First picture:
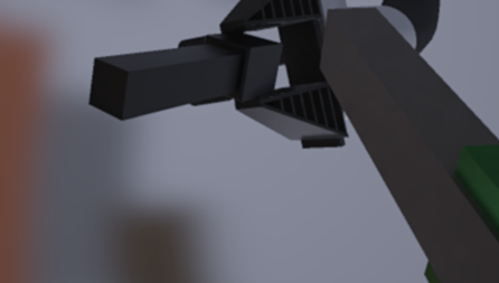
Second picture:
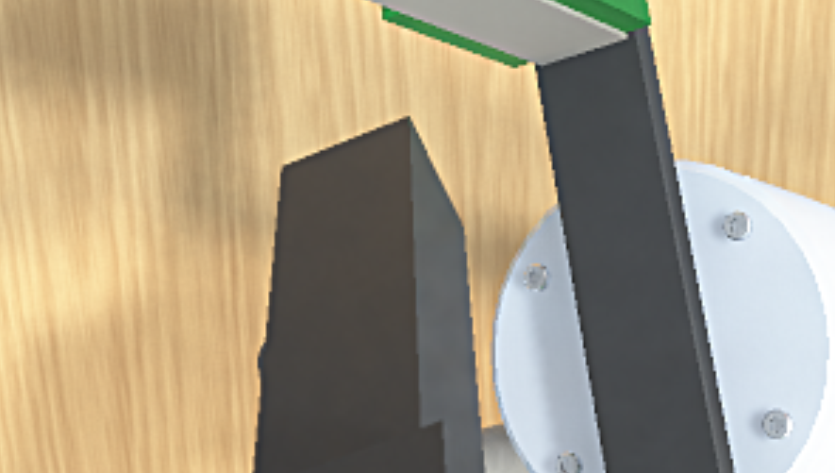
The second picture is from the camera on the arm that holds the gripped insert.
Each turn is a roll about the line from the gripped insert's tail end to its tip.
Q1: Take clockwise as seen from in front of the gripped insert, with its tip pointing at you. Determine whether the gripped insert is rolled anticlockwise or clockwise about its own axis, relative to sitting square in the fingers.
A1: clockwise
